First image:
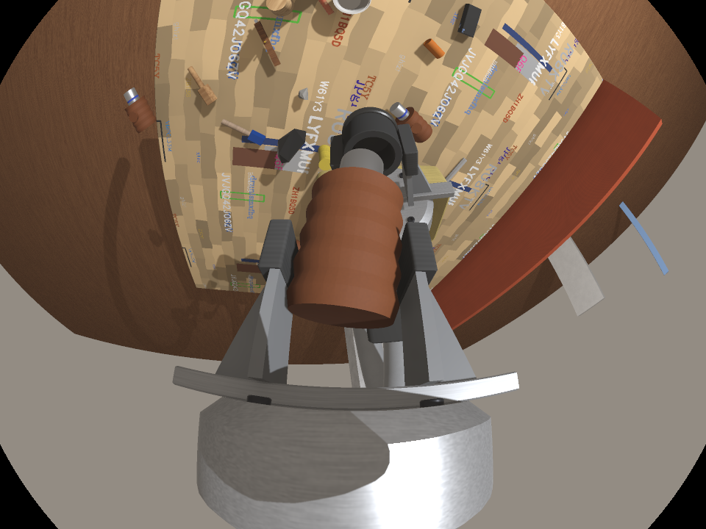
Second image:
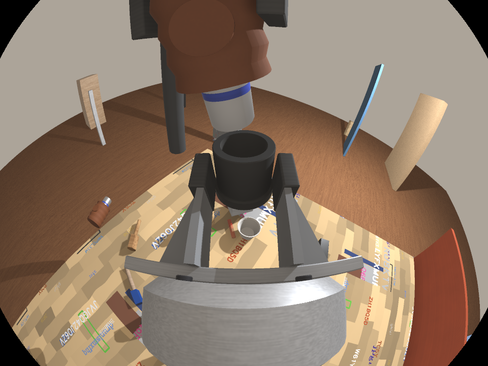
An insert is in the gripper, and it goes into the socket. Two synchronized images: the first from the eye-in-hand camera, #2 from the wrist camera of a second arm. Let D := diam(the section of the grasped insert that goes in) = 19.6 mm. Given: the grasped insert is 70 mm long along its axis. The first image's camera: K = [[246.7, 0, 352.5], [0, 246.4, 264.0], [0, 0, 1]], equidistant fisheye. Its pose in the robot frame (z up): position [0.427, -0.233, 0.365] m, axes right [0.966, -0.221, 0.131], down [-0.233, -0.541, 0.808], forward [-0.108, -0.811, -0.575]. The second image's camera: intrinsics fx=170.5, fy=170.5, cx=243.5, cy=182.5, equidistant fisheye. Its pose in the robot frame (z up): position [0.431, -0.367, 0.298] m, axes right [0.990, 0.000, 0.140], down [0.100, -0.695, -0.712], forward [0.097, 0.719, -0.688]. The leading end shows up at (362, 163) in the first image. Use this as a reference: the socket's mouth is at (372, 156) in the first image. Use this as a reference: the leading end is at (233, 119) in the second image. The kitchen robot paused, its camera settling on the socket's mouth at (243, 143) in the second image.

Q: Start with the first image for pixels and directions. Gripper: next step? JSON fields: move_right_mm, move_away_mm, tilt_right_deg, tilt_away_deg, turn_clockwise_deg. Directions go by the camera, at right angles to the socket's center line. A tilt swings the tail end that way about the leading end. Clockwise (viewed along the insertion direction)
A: {"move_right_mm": 5.3, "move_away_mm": 2.8, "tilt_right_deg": 7, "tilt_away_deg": -9, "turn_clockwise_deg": 0}
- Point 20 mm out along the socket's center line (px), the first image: (375, 179)
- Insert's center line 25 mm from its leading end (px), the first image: (356, 205)
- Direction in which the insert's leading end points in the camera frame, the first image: [0.12, -0.91, 0.40]
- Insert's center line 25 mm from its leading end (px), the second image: (220, 67)
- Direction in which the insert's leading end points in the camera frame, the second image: [0.15, 0.61, 0.78]
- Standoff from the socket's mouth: 11 mm
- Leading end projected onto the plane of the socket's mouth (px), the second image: (233, 140)
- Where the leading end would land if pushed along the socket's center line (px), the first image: (361, 152)
